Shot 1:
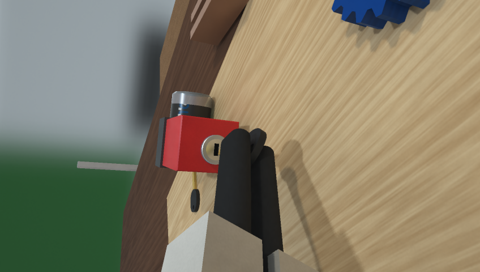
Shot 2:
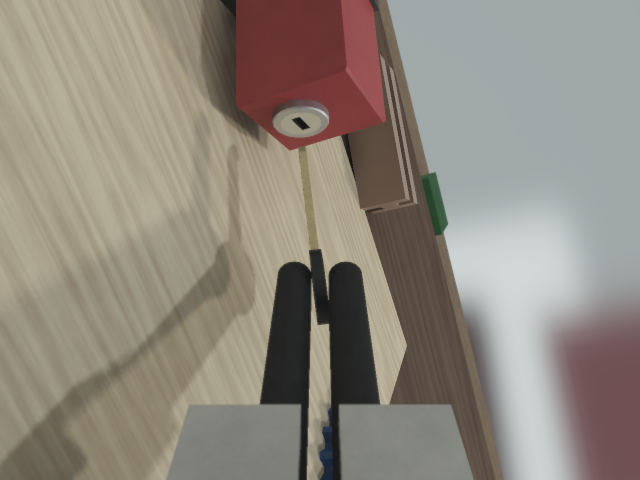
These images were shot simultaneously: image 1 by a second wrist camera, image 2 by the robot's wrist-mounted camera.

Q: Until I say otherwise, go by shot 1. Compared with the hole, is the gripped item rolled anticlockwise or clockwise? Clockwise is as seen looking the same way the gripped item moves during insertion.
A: Clockwise
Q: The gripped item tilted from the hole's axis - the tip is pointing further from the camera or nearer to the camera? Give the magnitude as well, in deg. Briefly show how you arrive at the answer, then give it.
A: If it were straight, the gripped item would be seen about 19° from end-on
It's seen about 16° from end-on
Its rear end leans 19 - 16 = 3° nearer to the camera, so its tip points further from the camera
So: 3° further
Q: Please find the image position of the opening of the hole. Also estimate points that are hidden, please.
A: (216, 149)
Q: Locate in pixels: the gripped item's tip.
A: (221, 150)
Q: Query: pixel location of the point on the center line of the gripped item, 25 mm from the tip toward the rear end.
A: (235, 150)
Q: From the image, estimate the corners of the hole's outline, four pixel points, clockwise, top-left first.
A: (214, 143), (219, 143), (218, 156), (213, 155)
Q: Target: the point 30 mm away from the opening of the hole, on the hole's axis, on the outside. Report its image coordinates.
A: (235, 151)
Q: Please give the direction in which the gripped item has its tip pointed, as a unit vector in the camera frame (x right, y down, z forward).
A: [-0.33, 0.05, 0.94]
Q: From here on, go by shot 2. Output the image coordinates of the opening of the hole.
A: (300, 123)
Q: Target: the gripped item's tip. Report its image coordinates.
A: (301, 148)
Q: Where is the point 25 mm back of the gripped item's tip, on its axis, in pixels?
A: (311, 224)
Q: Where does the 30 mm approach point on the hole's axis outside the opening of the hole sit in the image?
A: (305, 213)
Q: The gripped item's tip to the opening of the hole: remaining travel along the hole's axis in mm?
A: 8.7 mm
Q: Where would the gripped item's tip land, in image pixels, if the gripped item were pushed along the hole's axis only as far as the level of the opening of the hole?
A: (300, 123)
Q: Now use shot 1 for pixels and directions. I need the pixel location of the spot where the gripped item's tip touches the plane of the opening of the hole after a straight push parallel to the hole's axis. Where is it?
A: (216, 149)
